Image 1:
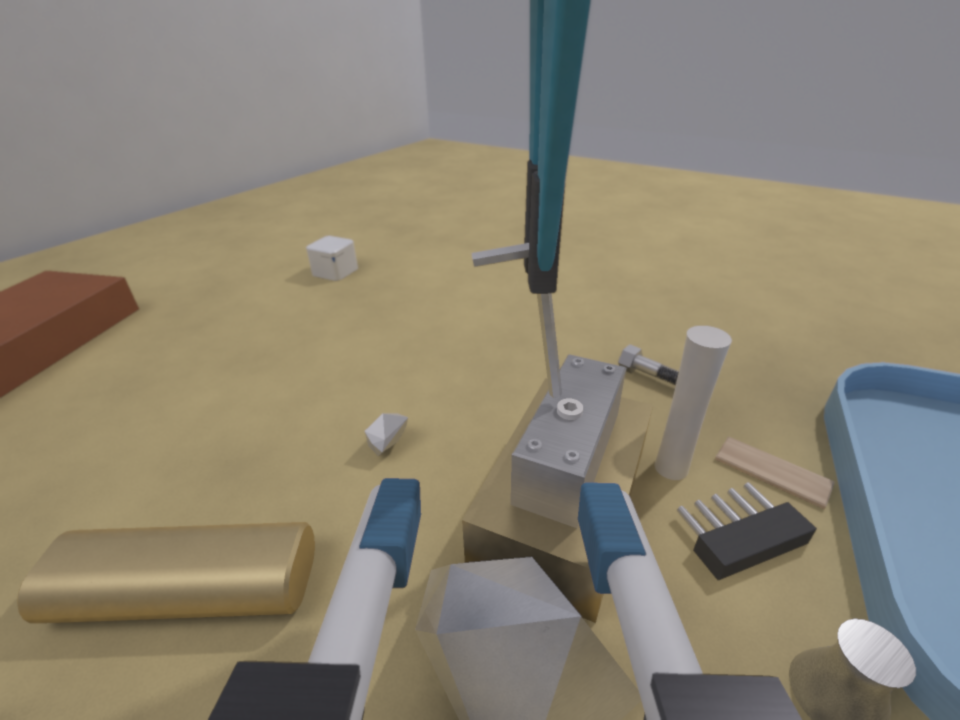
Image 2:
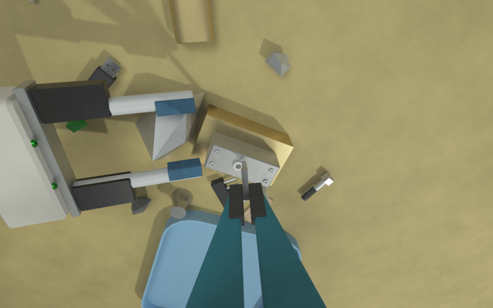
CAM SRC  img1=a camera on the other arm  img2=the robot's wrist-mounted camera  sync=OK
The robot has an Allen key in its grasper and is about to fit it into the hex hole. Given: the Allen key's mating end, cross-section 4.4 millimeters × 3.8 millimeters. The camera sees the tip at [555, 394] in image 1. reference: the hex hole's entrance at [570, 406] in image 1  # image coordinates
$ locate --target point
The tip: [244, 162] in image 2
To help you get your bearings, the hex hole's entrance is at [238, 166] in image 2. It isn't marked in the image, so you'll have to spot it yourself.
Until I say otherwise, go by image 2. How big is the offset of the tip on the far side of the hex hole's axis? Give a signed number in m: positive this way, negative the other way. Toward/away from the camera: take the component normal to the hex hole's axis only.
-0.0042

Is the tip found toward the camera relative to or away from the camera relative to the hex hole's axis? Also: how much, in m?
toward, 0.0042 m

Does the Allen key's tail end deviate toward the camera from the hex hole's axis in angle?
yes
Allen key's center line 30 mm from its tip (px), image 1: [547, 319]
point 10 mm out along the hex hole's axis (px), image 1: [572, 382]
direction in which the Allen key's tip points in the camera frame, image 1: [0.18, 0.80, 0.57]
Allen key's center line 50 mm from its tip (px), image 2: [246, 193]
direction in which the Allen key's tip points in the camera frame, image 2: [-0.03, -0.35, 0.93]
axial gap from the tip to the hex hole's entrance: 0.0015 m
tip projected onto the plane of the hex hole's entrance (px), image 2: [244, 161]
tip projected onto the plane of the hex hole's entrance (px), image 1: [555, 397]
